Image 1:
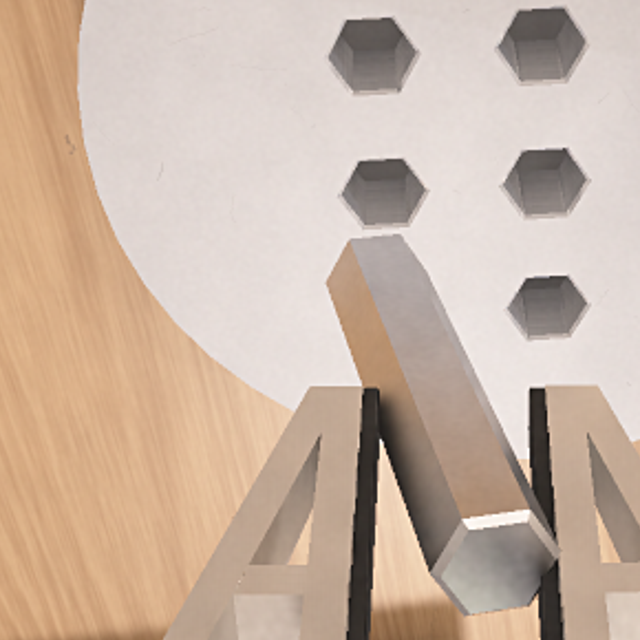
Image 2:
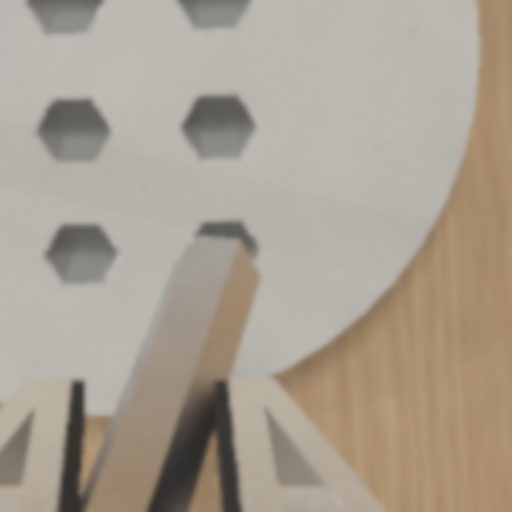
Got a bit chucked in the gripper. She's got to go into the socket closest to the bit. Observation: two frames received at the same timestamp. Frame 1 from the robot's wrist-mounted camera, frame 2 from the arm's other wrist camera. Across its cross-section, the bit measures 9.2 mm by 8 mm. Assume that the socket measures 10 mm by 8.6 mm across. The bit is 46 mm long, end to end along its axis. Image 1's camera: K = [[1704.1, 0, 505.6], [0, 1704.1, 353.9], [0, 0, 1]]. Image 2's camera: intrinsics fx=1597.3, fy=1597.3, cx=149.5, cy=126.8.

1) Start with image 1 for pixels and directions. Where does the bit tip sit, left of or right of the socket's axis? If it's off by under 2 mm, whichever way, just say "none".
none

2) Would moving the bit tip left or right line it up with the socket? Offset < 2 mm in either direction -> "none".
none

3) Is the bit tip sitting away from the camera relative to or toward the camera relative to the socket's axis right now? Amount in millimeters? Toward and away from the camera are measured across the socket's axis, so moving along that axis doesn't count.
away, 0.2 mm

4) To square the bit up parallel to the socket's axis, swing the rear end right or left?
left

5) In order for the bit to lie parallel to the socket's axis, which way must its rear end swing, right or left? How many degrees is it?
left, 10°

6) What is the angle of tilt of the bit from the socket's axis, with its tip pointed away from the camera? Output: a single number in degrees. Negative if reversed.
7

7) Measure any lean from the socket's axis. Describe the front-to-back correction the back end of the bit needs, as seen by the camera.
Leaning away from the camera

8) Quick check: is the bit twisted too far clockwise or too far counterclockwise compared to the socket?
clockwise

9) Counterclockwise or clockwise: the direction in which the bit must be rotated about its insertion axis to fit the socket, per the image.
counterclockwise
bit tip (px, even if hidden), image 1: x=375, y=274
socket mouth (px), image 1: x=372, y=56
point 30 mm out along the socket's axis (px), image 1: x=374, y=189
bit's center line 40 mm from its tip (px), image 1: x=477, y=517
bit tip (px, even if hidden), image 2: x=218, y=268
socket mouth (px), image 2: x=219, y=128
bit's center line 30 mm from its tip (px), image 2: x=156, y=441
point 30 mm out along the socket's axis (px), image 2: x=218, y=215
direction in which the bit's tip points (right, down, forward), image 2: [0.22, -0.42, 0.88]
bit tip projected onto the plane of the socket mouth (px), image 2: x=219, y=126
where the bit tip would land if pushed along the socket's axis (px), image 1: x=371, y=58

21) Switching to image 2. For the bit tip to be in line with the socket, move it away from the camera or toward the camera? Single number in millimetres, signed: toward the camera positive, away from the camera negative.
-0.2
